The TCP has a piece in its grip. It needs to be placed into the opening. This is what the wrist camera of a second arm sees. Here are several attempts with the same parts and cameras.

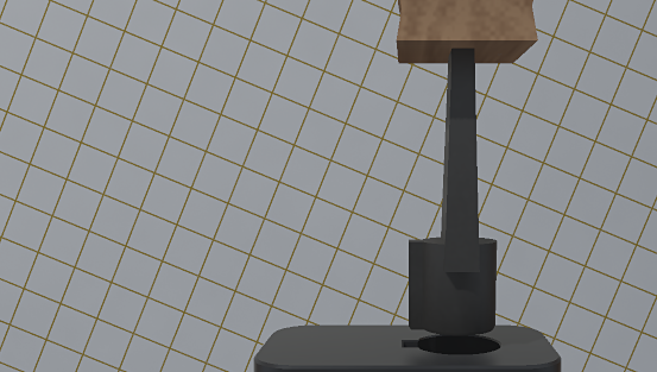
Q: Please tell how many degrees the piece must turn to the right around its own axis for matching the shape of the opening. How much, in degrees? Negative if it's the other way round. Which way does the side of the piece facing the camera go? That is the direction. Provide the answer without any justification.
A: 0
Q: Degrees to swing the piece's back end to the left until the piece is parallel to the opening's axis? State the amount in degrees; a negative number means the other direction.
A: 0
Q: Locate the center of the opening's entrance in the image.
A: (457, 343)
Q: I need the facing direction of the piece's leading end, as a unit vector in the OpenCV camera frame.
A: [0.00, 0.99, 0.16]

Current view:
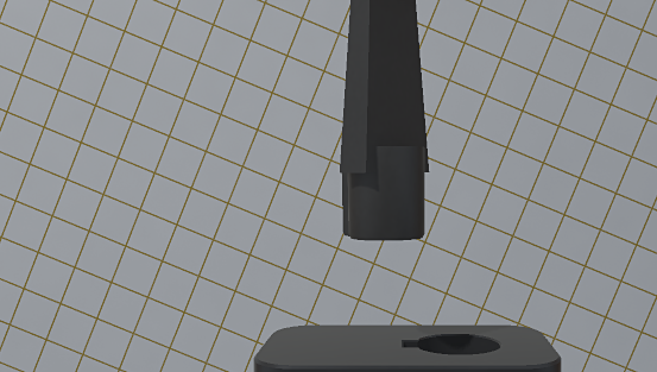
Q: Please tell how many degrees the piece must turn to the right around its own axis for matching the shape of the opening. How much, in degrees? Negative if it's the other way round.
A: 38
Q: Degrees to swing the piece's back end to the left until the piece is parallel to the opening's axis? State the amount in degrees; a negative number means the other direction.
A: 0
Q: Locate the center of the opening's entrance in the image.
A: (457, 343)
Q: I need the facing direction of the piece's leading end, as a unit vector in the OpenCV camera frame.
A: [0.01, 0.99, 0.15]
